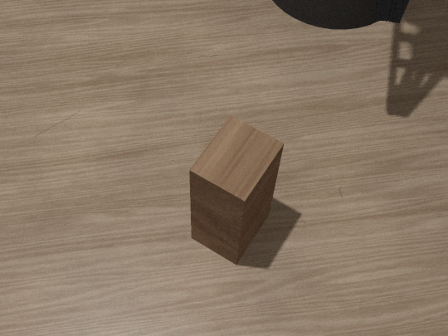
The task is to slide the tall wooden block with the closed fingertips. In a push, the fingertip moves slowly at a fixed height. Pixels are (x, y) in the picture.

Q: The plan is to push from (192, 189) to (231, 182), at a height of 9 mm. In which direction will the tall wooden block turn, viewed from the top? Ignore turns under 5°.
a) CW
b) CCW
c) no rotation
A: a
